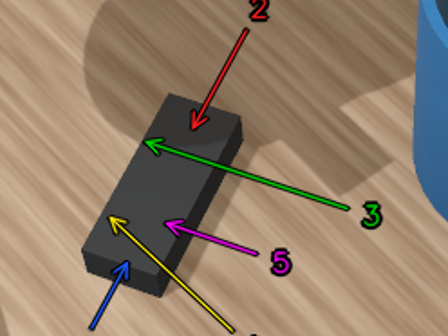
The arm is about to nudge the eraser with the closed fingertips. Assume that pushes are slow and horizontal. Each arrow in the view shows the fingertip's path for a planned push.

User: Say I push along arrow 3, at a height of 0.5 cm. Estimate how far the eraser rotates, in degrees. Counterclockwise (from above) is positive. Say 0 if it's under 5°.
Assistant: 52
